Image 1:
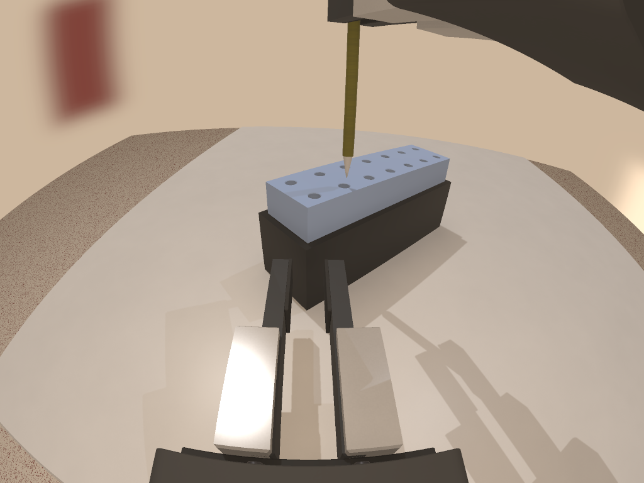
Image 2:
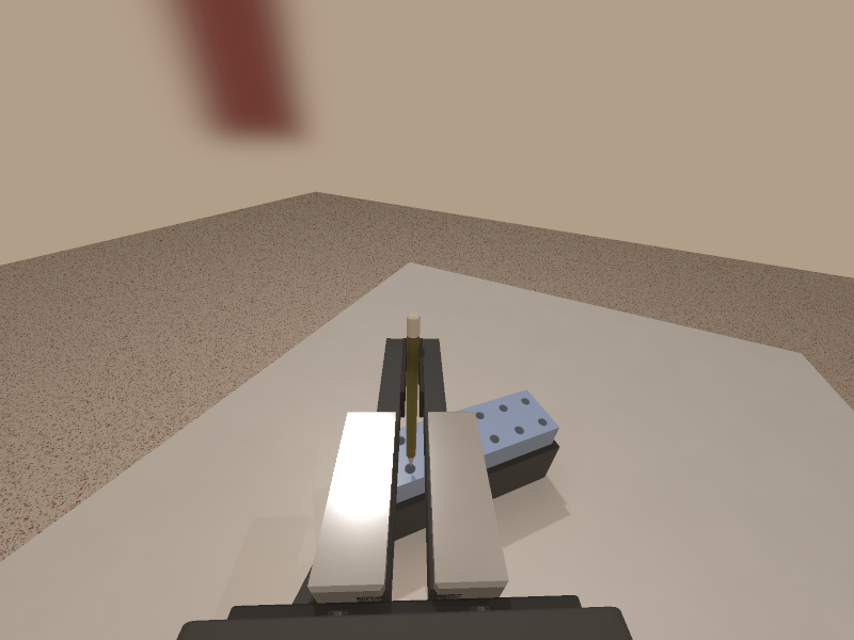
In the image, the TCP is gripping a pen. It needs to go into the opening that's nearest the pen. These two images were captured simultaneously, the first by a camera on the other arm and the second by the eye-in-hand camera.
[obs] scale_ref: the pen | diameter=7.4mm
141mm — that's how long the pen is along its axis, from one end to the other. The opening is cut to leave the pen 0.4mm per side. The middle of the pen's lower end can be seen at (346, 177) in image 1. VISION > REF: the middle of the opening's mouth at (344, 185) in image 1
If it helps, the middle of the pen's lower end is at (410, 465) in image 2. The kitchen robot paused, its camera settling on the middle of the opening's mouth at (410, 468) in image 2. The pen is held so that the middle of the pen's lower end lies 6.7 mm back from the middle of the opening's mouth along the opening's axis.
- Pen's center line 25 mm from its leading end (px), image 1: (348, 142)
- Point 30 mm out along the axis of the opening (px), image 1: (347, 144)
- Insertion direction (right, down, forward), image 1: [-0.03, 0.81, 0.58]
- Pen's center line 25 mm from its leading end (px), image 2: (411, 446)
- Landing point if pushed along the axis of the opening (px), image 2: (410, 470)
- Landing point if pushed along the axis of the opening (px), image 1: (345, 186)

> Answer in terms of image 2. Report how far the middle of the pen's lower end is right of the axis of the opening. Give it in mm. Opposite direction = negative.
0.6

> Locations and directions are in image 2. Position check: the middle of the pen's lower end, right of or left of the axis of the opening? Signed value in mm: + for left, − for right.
-0.6

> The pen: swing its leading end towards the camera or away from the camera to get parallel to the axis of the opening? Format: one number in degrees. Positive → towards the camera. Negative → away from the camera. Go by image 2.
-2

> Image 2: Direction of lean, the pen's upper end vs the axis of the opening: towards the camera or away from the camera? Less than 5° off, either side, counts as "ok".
ok

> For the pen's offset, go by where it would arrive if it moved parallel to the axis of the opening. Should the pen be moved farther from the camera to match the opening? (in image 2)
Yes

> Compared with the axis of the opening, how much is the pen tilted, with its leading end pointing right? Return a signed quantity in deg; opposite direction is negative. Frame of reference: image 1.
1
